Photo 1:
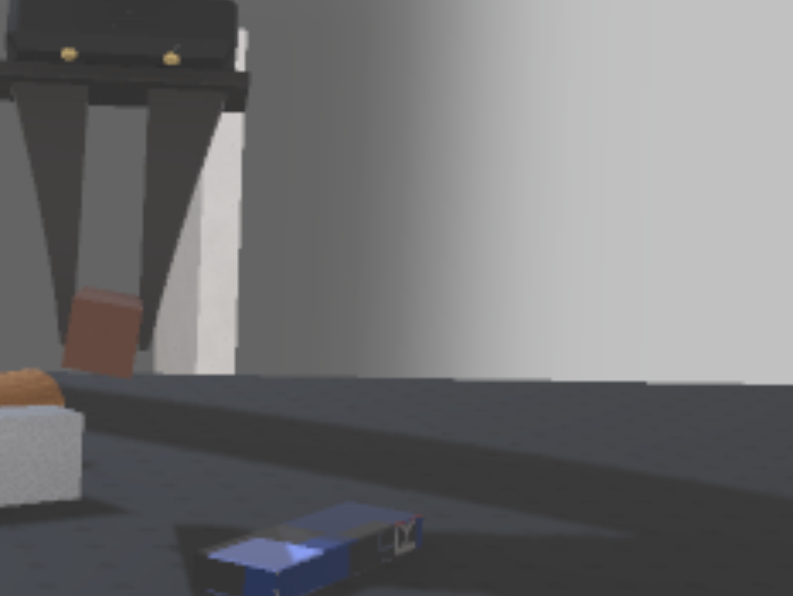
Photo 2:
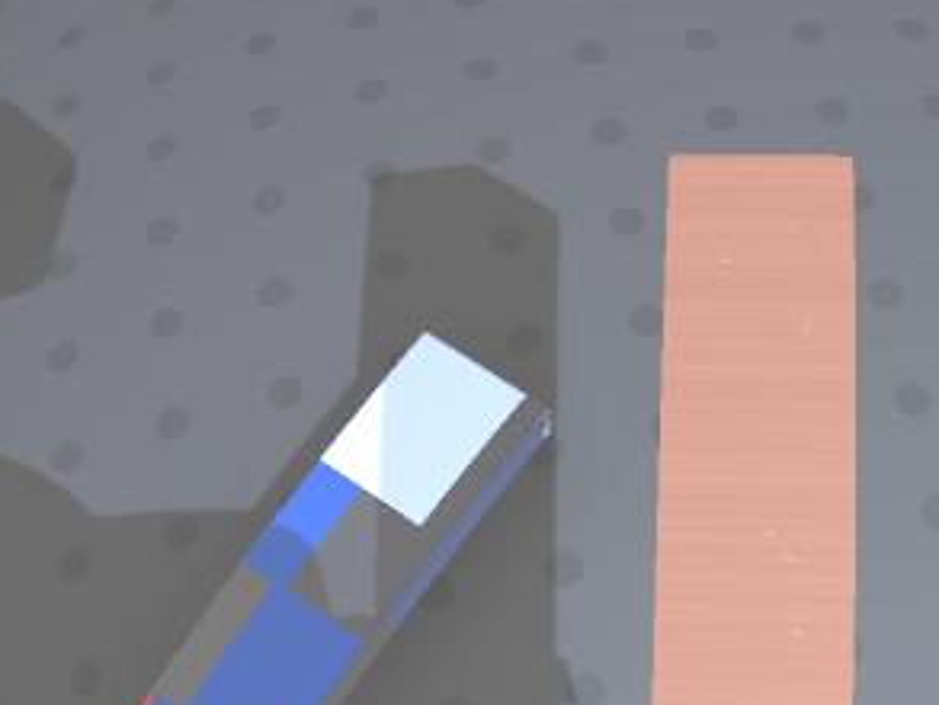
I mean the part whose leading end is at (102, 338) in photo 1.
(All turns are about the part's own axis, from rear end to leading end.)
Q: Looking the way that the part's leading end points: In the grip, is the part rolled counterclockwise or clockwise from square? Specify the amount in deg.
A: Counterclockwise, 7 deg

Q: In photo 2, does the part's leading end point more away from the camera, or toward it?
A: Away

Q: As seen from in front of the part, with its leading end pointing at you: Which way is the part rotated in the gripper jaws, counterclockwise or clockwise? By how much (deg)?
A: Clockwise, 7 deg

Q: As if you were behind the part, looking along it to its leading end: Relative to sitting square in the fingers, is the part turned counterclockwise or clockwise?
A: Counterclockwise

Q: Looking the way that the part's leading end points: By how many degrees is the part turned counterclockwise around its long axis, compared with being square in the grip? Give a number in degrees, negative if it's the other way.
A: 7

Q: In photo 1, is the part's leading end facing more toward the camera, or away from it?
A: Toward
